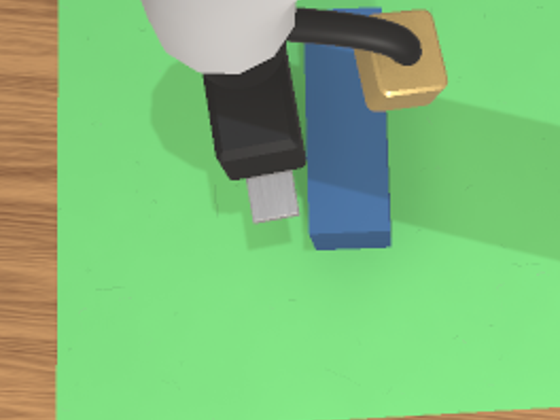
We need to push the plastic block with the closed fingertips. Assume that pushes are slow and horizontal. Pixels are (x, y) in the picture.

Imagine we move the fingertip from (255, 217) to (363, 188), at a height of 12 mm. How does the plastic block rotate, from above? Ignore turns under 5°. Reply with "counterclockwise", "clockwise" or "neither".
counterclockwise
